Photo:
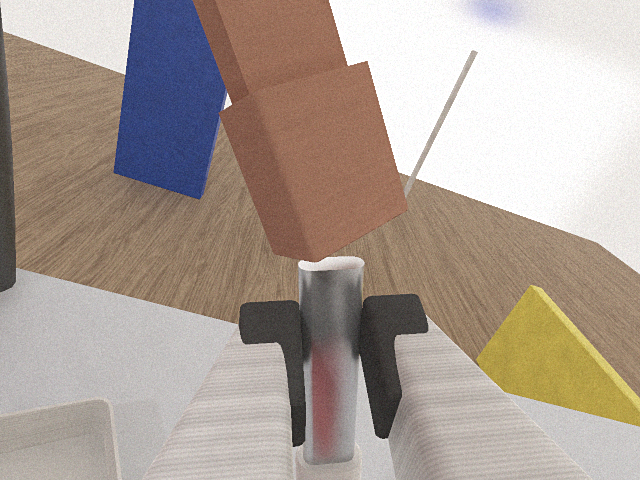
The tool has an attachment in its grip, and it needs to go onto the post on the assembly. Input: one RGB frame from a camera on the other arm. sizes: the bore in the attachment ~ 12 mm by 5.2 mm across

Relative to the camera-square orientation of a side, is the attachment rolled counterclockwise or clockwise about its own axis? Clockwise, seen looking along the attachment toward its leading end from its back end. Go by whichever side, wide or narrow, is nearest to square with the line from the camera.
counterclockwise
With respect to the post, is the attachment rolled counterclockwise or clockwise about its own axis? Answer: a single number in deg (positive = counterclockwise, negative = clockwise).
31.1
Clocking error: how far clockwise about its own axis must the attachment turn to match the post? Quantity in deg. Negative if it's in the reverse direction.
31.1
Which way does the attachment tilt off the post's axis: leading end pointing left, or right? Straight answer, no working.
right
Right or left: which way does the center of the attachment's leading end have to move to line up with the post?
left
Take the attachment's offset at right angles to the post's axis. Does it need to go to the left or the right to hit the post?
left
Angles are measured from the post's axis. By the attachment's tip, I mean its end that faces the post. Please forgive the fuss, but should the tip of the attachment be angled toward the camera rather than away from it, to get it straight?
No
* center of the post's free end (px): (331, 263)
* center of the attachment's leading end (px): (341, 232)
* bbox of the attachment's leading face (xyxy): [272, 209, 411, 264]
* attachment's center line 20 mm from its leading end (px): (301, 112)
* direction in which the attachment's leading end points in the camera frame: [0.32, 0.91, 0.28]
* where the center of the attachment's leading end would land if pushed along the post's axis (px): (340, 263)
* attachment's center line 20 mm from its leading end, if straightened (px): (344, 105)
